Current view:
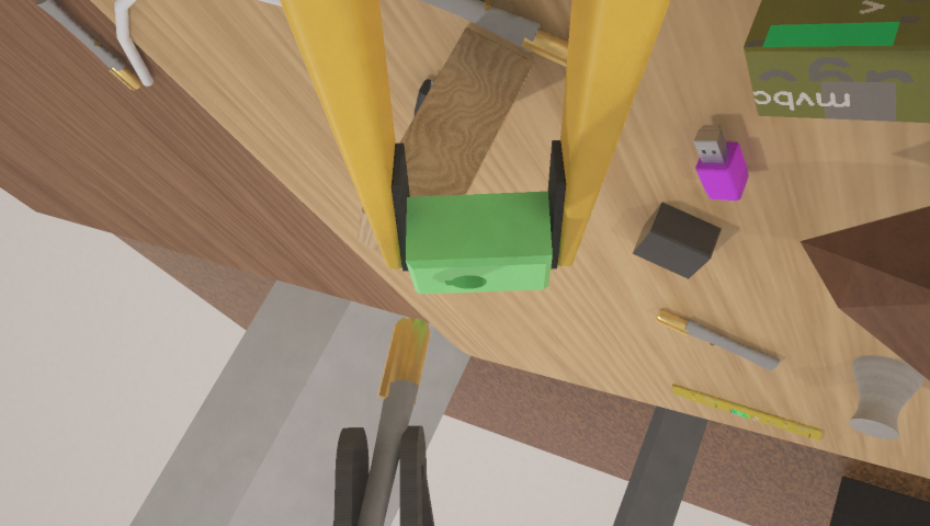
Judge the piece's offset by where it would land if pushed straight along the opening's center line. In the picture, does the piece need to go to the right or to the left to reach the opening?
It needs to go to the right.

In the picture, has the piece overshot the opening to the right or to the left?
It has overshot to the left.

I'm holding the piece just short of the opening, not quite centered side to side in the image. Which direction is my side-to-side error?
Leftward.

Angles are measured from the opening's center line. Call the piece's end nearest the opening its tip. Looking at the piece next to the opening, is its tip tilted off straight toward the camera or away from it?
Its tip is tilted off away from the camera.

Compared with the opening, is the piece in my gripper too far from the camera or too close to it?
It's too far from the camera.

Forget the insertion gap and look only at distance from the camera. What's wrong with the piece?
Too far from the camera.

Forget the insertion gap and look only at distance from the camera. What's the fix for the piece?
Move it toward the camera.

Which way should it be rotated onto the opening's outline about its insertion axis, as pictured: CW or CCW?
CCW

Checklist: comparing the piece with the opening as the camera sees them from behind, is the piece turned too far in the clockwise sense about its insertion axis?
Yes

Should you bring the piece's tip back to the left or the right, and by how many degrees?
The left, 12°

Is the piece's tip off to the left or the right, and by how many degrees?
The right, 12°

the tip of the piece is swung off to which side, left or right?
right
